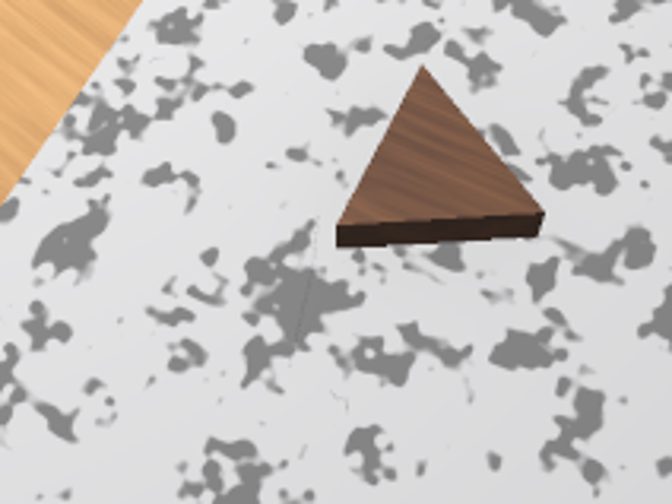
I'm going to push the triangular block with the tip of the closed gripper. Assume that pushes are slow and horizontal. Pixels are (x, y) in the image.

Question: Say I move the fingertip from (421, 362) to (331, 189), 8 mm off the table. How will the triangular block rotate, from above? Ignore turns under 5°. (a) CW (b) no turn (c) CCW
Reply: a
